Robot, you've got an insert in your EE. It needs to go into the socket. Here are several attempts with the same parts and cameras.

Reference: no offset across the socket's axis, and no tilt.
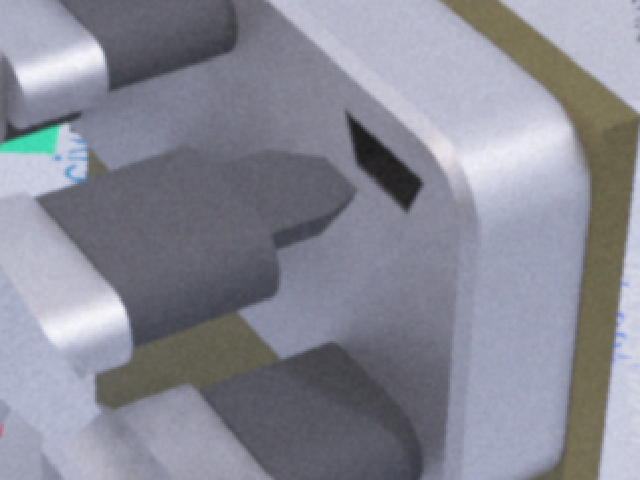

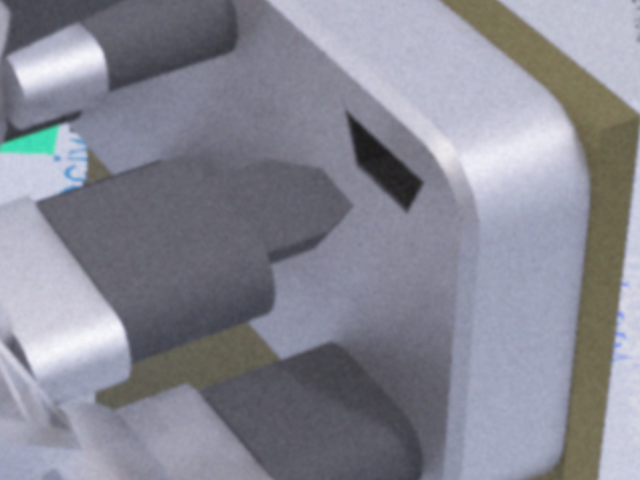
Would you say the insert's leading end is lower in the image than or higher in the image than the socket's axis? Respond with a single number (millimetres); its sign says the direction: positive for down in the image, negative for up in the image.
+1
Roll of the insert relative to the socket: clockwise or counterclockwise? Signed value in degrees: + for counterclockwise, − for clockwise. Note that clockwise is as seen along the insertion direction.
-6.3

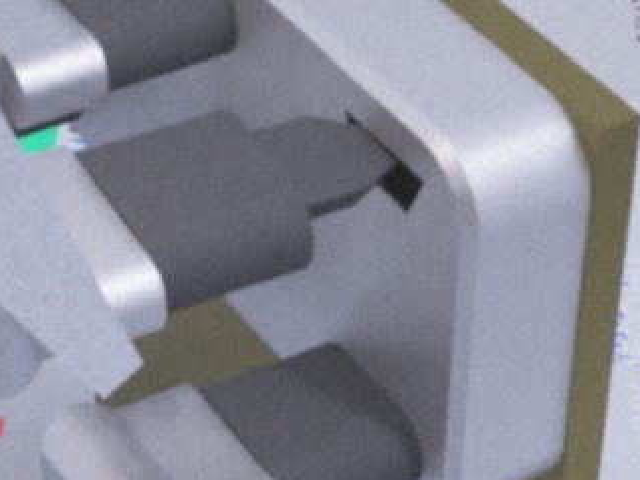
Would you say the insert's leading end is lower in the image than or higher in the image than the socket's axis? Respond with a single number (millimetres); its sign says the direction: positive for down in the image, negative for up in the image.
-2
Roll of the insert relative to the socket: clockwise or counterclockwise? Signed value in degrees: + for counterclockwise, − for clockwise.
-5.6

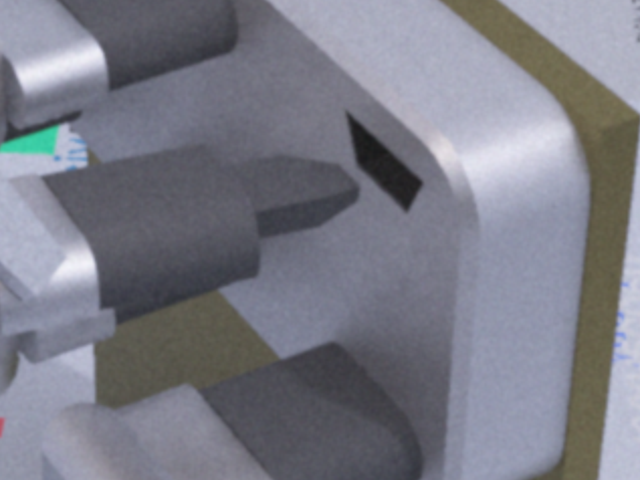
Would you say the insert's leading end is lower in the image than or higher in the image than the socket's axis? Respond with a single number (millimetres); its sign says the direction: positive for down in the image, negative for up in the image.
+1
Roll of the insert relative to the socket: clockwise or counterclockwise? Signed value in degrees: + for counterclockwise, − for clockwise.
+13.3

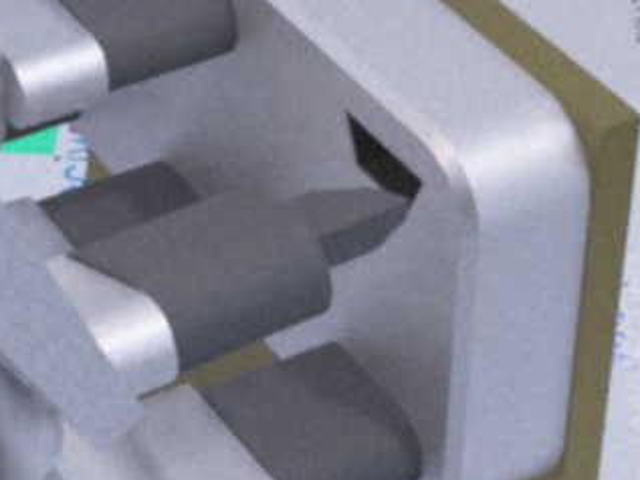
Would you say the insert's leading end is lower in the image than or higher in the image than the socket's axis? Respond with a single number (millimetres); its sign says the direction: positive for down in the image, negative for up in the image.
+5
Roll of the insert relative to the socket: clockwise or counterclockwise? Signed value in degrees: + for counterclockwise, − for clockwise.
+22.2

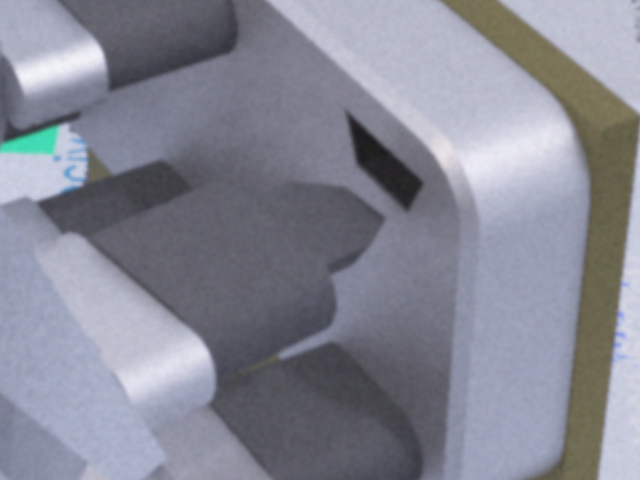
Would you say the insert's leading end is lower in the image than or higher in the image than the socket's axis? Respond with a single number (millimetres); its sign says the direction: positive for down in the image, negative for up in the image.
+5
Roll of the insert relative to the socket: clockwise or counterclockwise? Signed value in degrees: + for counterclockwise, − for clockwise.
-3.9

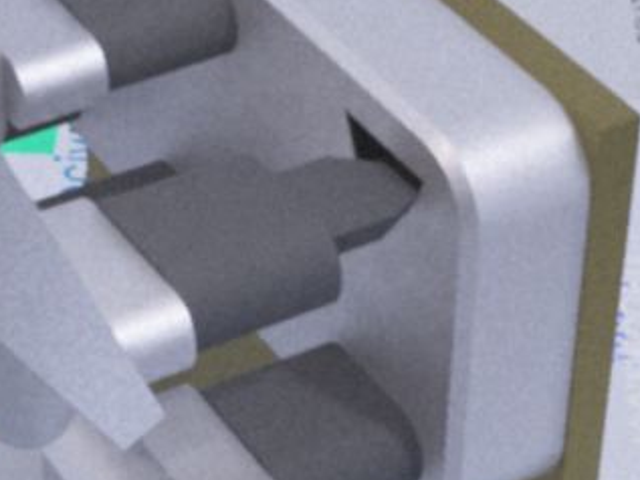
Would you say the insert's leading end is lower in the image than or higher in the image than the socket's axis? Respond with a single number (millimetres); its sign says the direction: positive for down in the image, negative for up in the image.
+3
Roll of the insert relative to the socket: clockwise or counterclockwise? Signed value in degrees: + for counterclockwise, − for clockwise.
+1.7

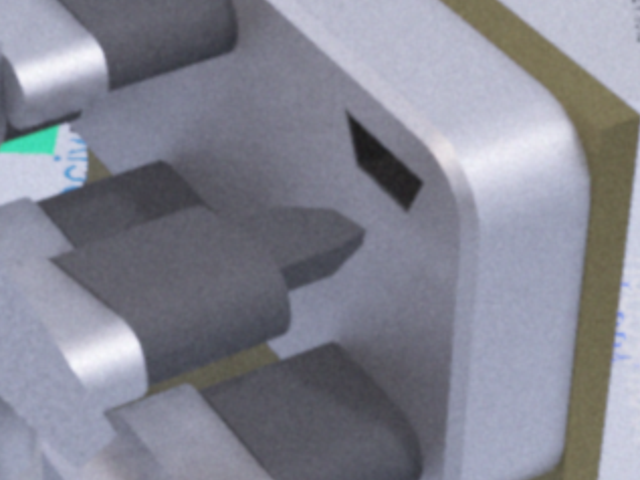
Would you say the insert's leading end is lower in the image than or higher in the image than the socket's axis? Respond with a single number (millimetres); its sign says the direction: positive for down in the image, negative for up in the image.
+6
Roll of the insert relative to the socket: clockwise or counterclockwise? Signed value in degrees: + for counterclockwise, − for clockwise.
+12.9
